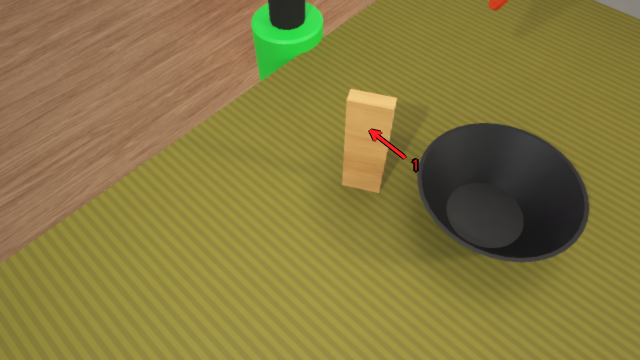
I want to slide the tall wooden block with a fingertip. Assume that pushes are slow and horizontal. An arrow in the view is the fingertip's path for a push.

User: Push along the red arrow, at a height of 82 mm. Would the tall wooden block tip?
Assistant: Yes

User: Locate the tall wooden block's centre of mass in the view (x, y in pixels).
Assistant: (366, 146)
